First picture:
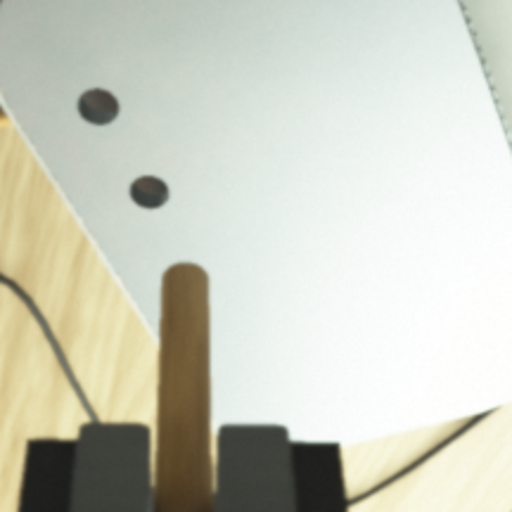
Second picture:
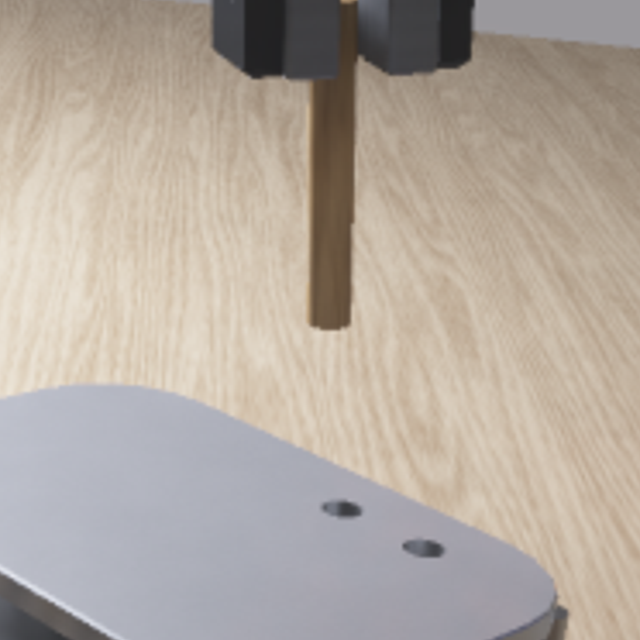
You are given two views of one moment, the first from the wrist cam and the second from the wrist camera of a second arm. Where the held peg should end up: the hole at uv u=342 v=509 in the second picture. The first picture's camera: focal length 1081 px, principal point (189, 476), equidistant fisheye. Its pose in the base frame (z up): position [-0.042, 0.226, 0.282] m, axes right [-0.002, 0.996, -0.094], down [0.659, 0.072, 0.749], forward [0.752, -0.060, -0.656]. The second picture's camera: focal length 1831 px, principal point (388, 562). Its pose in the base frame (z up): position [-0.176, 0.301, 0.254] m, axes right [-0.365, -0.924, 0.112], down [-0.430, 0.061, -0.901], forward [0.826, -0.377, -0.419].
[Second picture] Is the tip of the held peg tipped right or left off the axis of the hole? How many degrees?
right, 5 degrees

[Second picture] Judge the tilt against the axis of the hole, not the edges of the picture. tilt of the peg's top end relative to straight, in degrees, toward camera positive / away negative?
+2°

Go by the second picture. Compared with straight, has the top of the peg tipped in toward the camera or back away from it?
It has tipped 2 degrees in toward the camera.

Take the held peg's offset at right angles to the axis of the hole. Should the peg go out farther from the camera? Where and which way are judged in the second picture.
Yes

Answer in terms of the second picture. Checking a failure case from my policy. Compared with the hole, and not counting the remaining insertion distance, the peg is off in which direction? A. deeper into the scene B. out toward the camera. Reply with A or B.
B

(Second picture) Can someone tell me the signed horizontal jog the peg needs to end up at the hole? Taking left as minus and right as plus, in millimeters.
+5 mm

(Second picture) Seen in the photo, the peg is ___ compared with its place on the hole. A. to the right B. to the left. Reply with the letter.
B
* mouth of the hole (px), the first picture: (149, 192)
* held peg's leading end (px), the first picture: (185, 281)
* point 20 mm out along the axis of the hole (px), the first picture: (131, 275)
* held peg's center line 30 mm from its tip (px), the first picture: (183, 467)
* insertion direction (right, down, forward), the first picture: [0.09, -0.75, 0.66]
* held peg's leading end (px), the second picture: (329, 322)
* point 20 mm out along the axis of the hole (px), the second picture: (357, 378)
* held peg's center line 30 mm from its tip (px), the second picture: (332, 93)
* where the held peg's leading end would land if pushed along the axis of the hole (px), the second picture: (307, 536)
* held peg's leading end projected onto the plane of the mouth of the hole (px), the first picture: (206, 147)

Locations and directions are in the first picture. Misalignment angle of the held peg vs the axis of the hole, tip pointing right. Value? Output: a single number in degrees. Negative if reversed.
-5

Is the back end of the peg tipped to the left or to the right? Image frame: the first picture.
right
